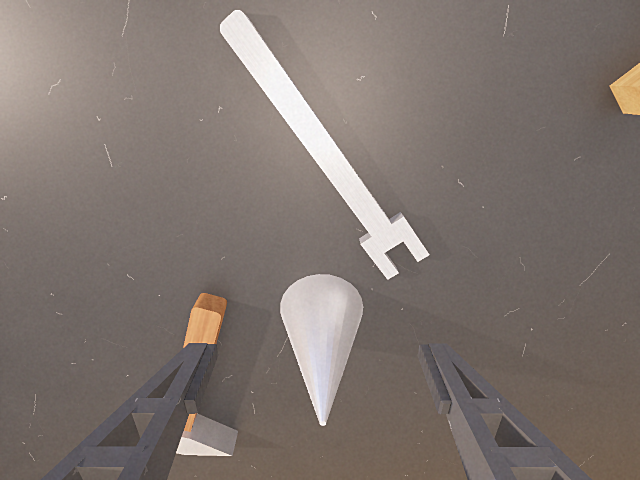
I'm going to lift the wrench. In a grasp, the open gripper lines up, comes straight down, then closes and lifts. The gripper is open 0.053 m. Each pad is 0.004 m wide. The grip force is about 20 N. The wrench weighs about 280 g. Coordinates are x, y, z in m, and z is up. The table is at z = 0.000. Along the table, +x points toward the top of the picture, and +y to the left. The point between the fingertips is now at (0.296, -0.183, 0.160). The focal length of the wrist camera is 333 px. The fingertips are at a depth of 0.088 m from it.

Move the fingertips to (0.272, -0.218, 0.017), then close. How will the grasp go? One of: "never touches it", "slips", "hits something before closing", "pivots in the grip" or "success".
never touches it

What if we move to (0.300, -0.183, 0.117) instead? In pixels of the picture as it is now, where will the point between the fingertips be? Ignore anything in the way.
(318, 258)

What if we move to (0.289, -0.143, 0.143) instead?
(194, 325)

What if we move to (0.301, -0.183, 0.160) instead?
(318, 333)

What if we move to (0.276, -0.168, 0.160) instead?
(268, 401)
